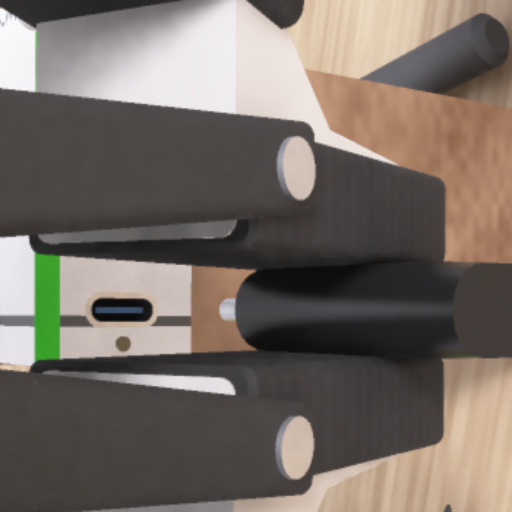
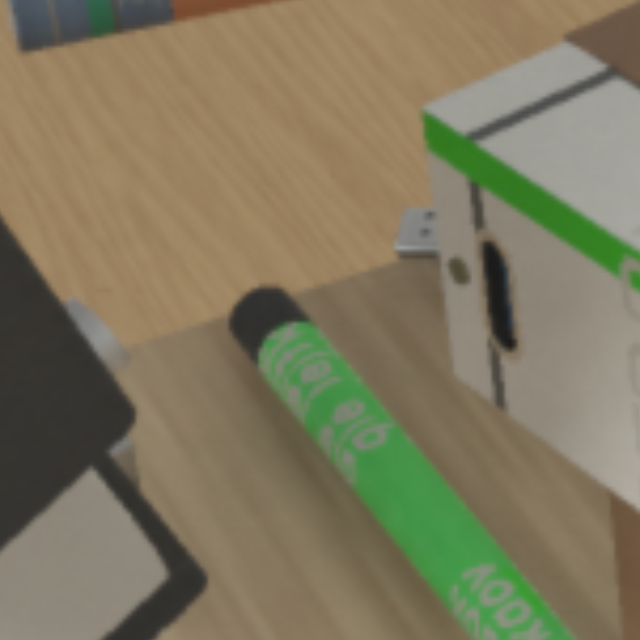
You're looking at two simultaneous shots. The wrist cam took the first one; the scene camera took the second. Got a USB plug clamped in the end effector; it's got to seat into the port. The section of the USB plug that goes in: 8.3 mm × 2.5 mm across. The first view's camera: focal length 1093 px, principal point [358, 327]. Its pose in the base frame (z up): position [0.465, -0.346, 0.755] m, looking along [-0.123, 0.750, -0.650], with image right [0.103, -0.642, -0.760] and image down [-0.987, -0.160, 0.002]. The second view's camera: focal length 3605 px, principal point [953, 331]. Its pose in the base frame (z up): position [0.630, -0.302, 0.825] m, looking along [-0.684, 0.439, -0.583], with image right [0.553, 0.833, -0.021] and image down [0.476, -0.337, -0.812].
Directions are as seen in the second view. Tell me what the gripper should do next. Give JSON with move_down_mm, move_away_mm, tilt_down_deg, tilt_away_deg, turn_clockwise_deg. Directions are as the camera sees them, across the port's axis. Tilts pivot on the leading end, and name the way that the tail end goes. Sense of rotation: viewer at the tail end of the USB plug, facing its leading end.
{"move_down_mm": 0.0, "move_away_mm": 0.0, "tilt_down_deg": 1, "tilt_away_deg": 0, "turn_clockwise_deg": 0}
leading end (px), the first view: [250, 310]
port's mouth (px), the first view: [122, 310]
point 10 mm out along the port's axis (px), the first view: [162, 310]
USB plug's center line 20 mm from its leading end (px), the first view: [370, 310]
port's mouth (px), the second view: [499, 296]
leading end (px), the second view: [131, 477]
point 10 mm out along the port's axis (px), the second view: [376, 357]
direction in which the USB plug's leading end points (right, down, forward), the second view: [0.74, -0.39, 0.54]
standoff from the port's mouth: 29 mm
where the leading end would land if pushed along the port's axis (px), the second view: [499, 296]
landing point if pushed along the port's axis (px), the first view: [122, 310]
